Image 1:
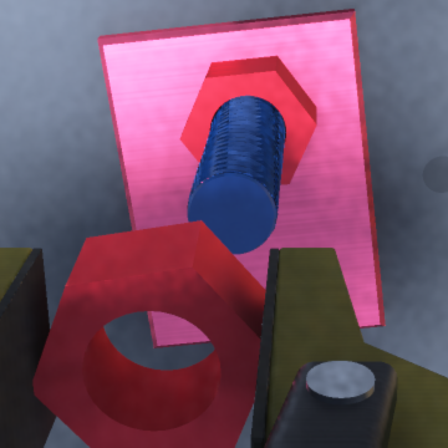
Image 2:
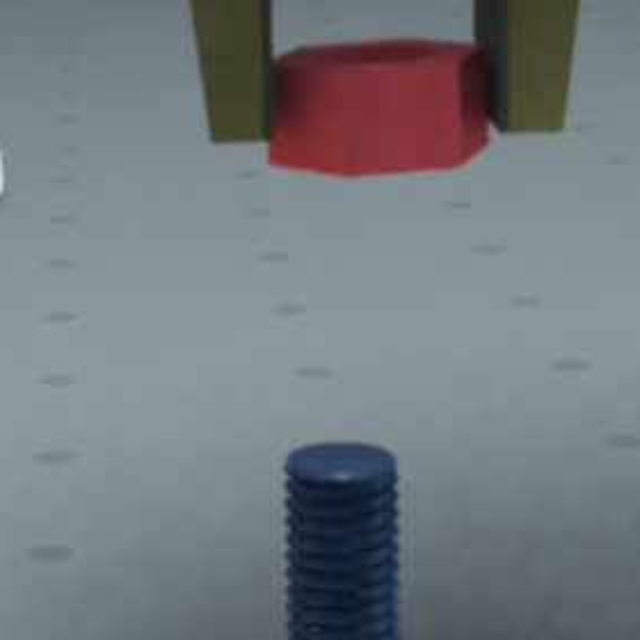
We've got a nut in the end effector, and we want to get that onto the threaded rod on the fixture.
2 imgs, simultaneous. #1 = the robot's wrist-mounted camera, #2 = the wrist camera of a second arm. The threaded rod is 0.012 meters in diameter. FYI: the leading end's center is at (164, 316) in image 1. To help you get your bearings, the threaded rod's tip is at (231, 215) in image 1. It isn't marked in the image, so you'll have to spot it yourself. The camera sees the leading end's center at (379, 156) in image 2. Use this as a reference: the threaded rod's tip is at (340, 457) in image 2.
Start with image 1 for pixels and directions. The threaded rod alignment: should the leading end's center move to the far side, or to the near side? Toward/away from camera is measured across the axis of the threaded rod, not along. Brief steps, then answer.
Image 1: leading end at (164, 316), threaded rod at (231, 215)
Image 2: leading end at (379, 156), threaded rod at (340, 457)
Let g be the gap along the axis, d the offset away from image 1's camera, and s the offset to the right in image 1
s ≈ -4.6 mm
In image 1 it looks 10.9 mm out along the axis: 0.4 g + 0.92 d + 0.04 s = 10.9
In image 2 it looks 29.7 mm out along the axis: 0.95 g + 0.3 d + 0.05 s = 29.7
Solving: g = 32.1 mm, d = -1.9 mm
Answer: far side

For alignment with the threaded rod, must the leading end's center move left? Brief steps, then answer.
Leading end at (164, 316), threaded rod at (231, 215)
Gap along the axis ≈ 32.0 mm
Pushed straight on, it lands at (199, 194)
Its miss has a component of 35.9 px left
Scale that way ≈ 7.81 px/mm
Offset = 35.9 / 7.81 = 4.6 mm
Answer: no
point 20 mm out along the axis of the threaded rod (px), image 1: (217, 286)
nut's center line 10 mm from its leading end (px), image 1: (152, 371)
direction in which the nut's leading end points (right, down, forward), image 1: [-0.03, -0.34, 0.94]
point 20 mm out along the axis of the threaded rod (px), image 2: (337, 269)
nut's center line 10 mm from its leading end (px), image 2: (375, 56)
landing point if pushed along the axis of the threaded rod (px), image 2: (382, 465)

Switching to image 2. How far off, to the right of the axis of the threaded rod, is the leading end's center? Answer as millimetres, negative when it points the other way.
4.2
